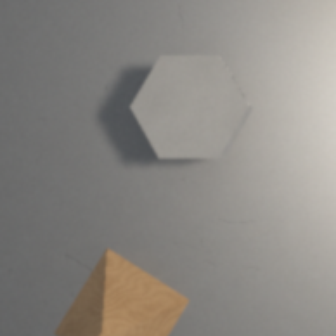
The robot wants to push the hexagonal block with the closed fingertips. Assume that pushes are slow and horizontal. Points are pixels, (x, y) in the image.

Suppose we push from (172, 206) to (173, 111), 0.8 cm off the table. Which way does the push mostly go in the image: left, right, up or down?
up

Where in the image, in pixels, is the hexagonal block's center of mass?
(195, 108)

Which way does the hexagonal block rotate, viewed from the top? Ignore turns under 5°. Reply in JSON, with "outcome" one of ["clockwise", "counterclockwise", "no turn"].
{"outcome": "clockwise"}
